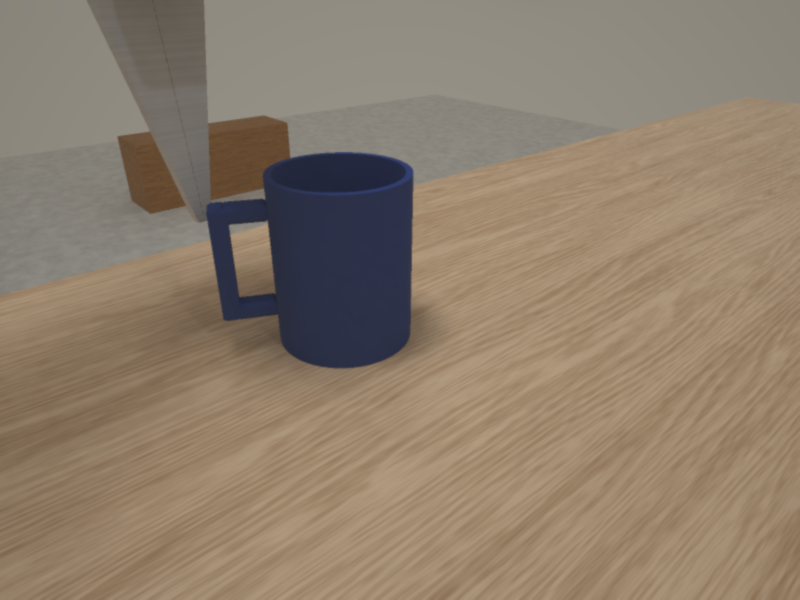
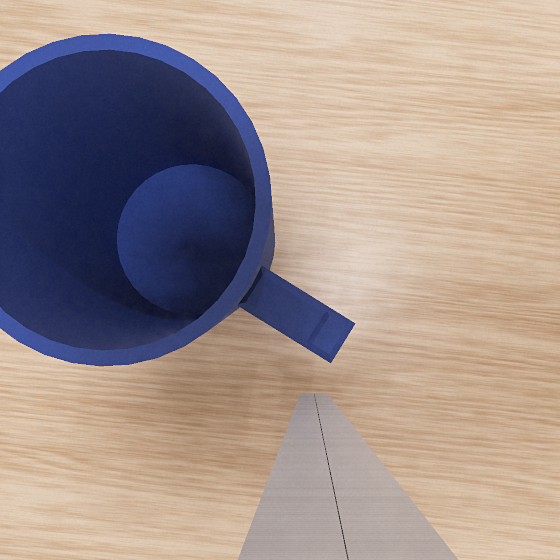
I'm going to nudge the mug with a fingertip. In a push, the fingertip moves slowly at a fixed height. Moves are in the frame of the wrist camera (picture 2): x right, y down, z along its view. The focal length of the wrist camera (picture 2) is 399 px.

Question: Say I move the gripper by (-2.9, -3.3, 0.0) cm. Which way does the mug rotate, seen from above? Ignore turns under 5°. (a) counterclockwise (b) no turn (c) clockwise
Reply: b

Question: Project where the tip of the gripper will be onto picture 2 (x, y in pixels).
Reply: (212, 282)
